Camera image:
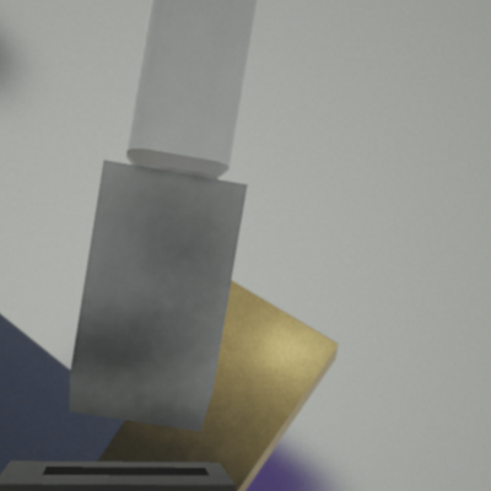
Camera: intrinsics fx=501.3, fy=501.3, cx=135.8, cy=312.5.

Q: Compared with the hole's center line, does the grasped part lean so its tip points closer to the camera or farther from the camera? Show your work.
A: If it were straight, the grasped part would be seen about 79° from end-on
It's seen about 76° from end-on
Its back end leans 79 - 76 = 3° closer to the camera, so its tip points farther from the camera
Answer: farther

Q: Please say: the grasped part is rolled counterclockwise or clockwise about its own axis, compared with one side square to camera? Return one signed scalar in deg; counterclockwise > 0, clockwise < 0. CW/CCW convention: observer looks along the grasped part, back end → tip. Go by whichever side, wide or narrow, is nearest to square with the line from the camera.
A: 4

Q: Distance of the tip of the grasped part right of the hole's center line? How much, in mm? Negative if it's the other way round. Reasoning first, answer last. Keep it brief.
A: Tip at (134, 420), hole at (126, 471)
Gap along the axis ≈ 9.0 mm
Pushed straight in, it lands at (134, 466)
Its miss has a component of 7.7 px right
Scale that way ≈ 5.19 px/mm
Offset = 7.7 / 5.19 = 1.5 mm
Answer: 1.5

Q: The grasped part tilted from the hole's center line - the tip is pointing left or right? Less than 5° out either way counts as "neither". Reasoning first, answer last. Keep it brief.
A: Tip at (134, 420)
50 mm back along its center line: (176, 166)
If it were straight, that would be at (139, 167)
The difference has a component of 36.6 px right
At about 5.12 px/mm, that's 36.6 / 5.12 = 7.1 mm
Its back end leans asin(7.1 / 50) = 8° that way, so its tip points left
Answer: left

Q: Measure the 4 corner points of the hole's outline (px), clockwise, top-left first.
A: (46, 466), (205, 467), (210, 475), (42, 474)
